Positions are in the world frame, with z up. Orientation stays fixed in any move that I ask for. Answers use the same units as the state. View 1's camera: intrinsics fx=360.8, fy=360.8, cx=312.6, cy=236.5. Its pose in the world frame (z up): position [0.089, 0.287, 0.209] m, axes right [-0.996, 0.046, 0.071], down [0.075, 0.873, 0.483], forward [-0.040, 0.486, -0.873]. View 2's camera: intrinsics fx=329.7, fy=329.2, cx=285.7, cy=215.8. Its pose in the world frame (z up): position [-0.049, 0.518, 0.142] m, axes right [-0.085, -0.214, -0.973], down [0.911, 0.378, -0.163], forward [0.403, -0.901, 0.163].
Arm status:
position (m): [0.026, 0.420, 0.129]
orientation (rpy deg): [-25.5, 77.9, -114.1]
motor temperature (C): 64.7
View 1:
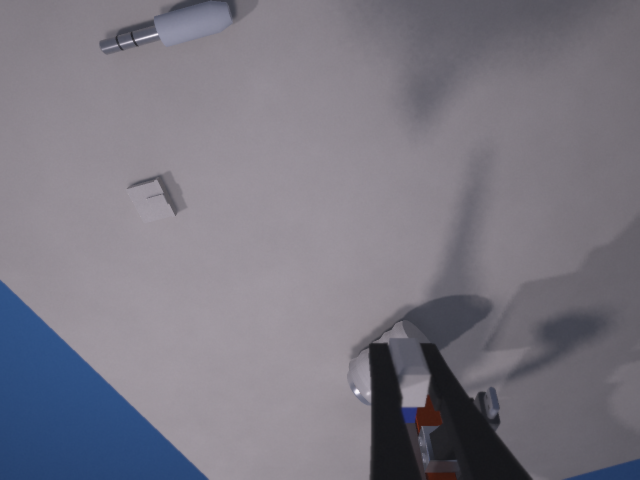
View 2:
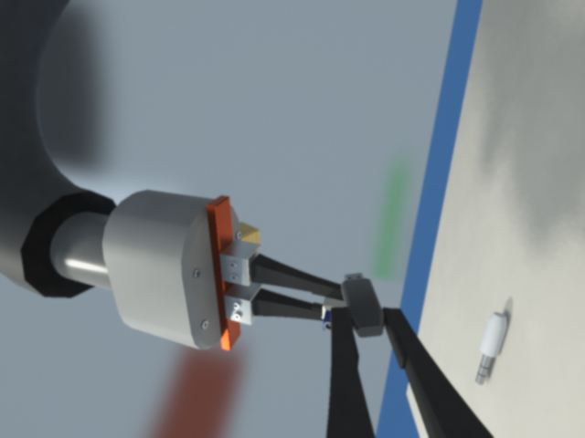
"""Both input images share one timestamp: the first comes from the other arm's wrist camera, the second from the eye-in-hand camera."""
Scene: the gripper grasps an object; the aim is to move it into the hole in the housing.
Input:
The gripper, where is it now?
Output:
[0.026, 0.420, 0.129]
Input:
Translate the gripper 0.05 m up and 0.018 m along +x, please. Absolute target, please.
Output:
[0.044, 0.420, 0.179]
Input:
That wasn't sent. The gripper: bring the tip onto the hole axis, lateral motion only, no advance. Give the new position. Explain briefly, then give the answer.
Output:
Now at [0.026, 0.420, 0.129]
Move by [0.033, -0.001, 0.003]
x: 0.026 + 0.033 = 0.059
y: 0.420 - 0.001 = 0.419
z: 0.129 + 0.003 = 0.132
Answer: [0.059, 0.419, 0.132]
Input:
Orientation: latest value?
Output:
[-25.5, 77.9, -114.1]
